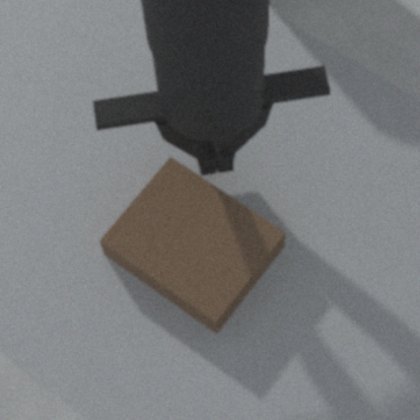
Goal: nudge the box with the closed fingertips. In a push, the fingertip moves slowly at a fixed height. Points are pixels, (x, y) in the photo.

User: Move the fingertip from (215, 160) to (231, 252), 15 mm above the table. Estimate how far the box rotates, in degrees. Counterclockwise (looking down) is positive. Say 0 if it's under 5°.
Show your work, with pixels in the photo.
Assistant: In the photo, it goes mostly down.
The center of mass is at (193, 243).
The push's line passes right of the center of mass.
Pushing down, right of the center of mass, turns it clockwise.
Answer: -23
